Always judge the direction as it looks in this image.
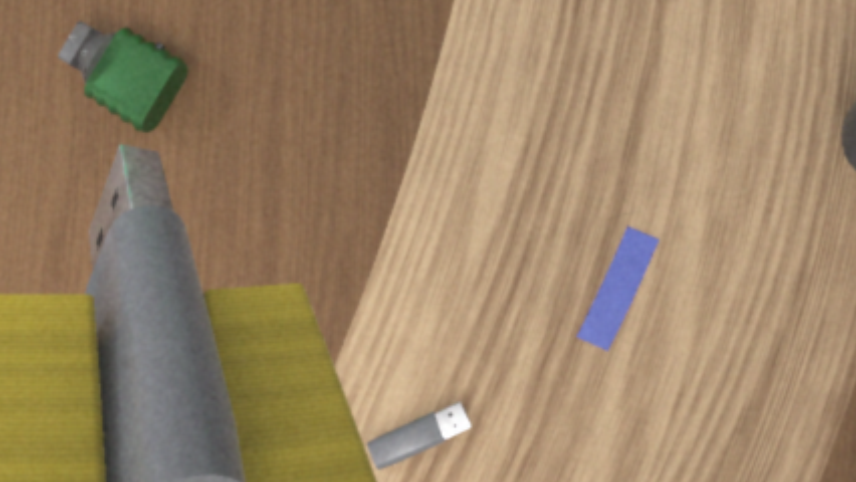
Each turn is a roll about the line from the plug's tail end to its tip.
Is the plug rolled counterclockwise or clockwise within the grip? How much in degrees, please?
14° clockwise
